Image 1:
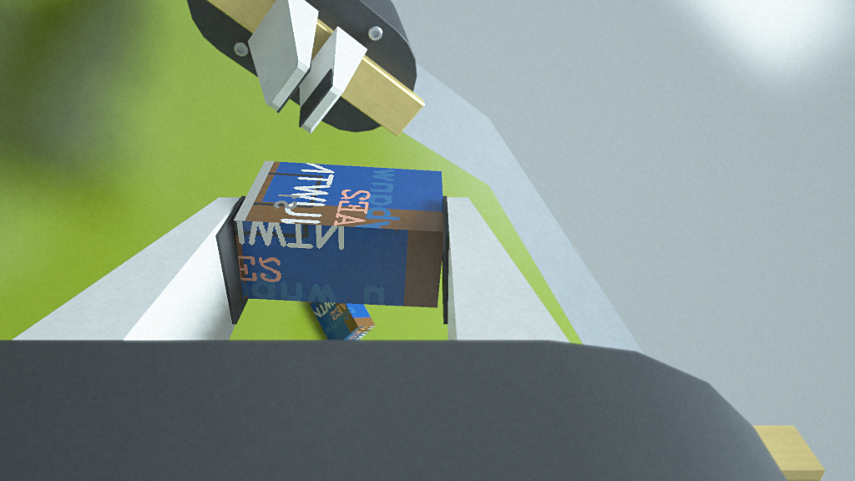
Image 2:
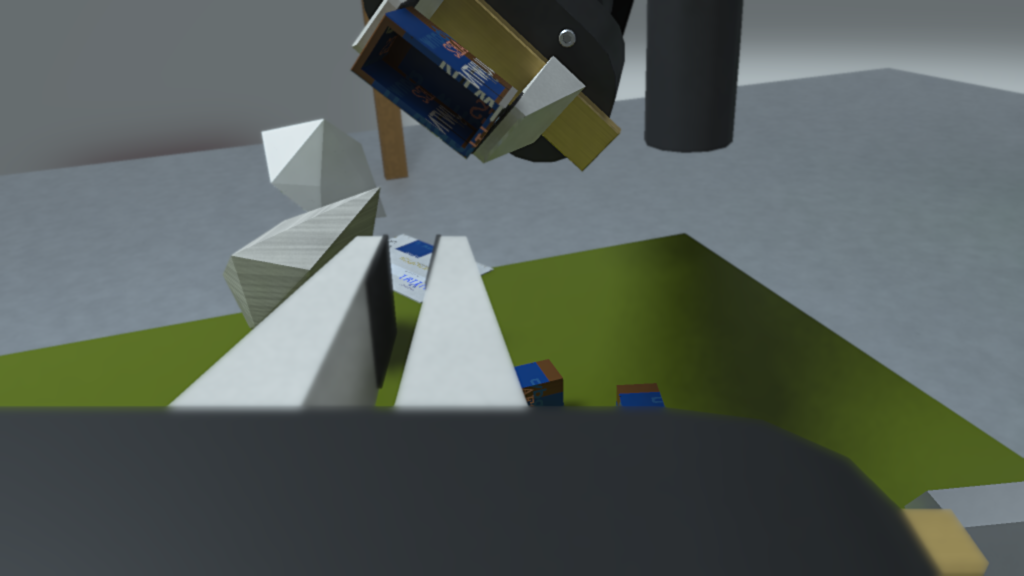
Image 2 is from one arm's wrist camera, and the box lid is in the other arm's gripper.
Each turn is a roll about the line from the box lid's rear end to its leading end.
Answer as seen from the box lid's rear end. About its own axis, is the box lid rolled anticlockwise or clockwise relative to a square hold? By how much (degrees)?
Clockwise, 4 deg
